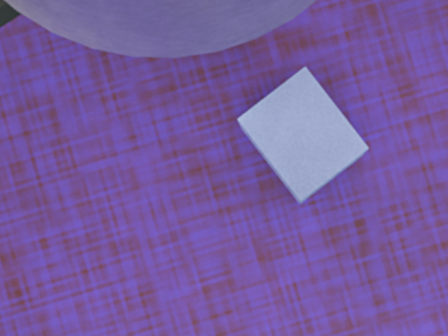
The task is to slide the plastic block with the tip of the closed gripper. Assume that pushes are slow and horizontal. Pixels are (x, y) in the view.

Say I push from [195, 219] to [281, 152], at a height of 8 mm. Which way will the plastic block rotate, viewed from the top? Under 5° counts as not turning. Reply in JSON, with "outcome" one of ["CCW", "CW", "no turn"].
{"outcome": "no turn"}
